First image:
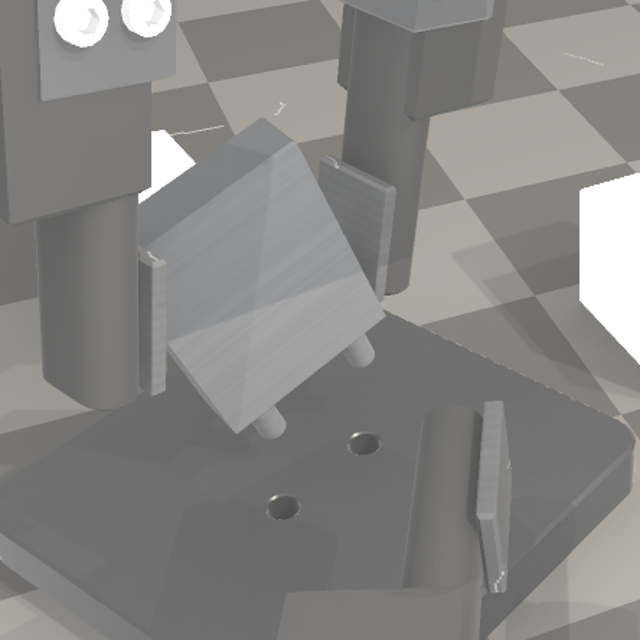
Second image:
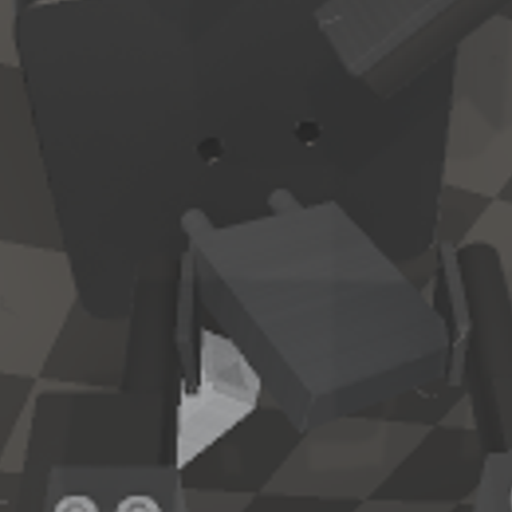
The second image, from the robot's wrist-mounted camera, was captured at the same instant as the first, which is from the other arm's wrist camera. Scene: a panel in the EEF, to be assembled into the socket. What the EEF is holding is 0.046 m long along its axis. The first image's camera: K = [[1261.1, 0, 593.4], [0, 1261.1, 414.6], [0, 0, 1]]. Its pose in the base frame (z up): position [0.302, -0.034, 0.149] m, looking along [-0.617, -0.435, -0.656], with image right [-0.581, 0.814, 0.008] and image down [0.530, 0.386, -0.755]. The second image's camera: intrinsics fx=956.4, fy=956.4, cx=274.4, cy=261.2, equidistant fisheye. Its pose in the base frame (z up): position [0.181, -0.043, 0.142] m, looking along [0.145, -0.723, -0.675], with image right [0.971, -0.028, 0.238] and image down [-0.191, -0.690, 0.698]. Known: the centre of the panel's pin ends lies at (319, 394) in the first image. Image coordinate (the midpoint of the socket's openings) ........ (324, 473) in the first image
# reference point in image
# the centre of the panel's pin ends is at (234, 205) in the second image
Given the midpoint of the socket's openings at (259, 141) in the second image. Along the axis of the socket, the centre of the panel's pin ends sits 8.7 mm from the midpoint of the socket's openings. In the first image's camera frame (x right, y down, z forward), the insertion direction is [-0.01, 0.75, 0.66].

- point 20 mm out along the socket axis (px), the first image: (307, 376)
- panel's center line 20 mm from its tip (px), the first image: (269, 315)
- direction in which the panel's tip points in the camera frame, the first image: [0.20, 0.57, 0.80]
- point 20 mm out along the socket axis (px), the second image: (286, 215)
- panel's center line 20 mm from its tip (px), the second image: (294, 277)
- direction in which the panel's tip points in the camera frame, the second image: [-0.52, -0.63, 0.57]
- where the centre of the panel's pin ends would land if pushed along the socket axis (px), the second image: (224, 174)
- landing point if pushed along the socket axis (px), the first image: (326, 434)
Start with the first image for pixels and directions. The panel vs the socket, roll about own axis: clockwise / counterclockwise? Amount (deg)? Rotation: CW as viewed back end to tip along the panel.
14° clockwise
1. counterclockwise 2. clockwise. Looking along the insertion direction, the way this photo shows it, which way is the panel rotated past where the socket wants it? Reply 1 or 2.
2
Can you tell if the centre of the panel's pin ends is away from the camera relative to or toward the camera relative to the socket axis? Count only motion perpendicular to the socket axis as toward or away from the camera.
away
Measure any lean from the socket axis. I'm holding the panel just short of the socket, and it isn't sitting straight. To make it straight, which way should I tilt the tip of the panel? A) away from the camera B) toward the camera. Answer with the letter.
B
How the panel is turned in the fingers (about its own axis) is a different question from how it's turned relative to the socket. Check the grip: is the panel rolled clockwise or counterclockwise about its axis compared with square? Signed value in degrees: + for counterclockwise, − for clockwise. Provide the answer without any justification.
-15
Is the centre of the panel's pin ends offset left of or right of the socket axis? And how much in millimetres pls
1 mm right
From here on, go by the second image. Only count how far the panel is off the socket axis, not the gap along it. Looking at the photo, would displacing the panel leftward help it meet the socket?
No
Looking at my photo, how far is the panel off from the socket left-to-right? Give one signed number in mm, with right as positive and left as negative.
-8 mm
